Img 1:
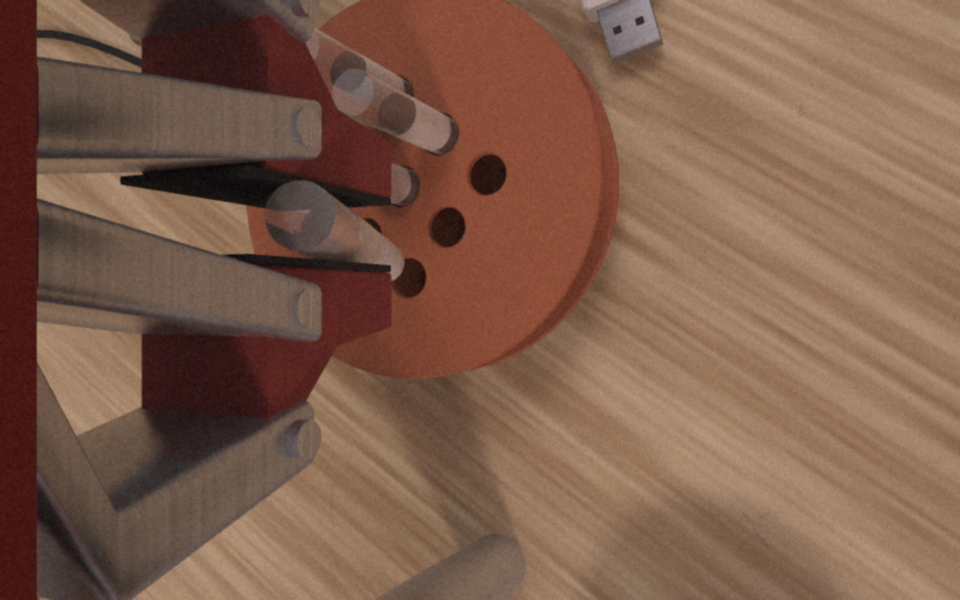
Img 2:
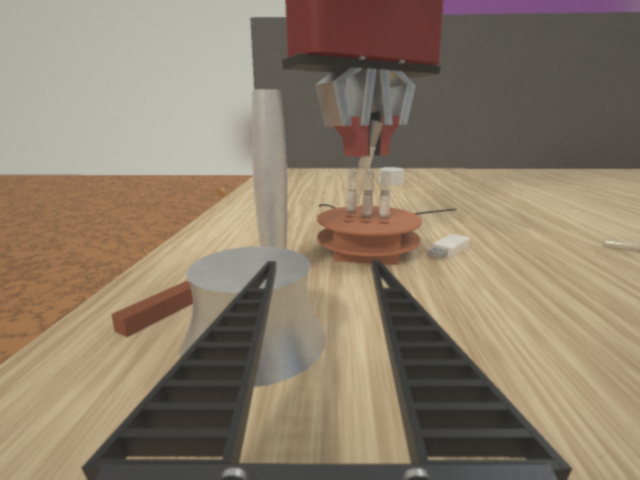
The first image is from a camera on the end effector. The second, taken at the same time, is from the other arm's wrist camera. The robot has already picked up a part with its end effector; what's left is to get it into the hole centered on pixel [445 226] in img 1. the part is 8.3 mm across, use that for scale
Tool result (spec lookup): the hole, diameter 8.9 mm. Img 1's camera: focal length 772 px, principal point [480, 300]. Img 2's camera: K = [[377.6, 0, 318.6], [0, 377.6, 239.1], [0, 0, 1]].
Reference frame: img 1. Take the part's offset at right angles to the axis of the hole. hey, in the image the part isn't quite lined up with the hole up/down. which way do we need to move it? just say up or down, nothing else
up
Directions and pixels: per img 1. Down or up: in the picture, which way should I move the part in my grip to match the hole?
up
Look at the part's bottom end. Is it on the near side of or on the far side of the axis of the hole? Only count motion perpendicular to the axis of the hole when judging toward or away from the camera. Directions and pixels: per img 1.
far side
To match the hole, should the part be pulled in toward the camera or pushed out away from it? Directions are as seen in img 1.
Pulled in
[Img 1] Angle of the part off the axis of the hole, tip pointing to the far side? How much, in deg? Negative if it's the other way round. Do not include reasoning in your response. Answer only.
19
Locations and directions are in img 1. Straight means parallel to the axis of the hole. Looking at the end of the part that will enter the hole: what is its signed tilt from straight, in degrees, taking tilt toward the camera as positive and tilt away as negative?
-19°
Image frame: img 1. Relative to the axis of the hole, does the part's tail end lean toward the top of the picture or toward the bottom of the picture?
up
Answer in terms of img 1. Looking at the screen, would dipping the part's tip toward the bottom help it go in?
No
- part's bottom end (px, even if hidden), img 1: [384, 262]
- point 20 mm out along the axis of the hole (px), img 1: [403, 217]
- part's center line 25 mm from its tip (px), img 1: [362, 250]
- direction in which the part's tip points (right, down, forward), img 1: [0.03, 0.03, 1.00]
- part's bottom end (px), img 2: [353, 203]
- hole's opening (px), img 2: [366, 221]
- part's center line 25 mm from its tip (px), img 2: [361, 174]
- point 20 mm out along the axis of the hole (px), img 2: [366, 197]
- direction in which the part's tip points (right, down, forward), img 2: [-0.20, 0.81, 0.55]
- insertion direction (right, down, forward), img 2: [0.00, 0.95, 0.31]
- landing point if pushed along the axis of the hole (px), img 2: [352, 221]
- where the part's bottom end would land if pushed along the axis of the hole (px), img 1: [417, 265]
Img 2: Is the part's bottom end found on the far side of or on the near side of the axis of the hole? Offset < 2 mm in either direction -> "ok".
ok
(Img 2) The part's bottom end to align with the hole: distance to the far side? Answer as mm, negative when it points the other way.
-0.4
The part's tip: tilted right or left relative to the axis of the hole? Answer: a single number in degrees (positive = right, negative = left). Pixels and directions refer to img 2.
-14
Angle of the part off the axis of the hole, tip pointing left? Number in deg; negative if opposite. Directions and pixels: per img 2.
14
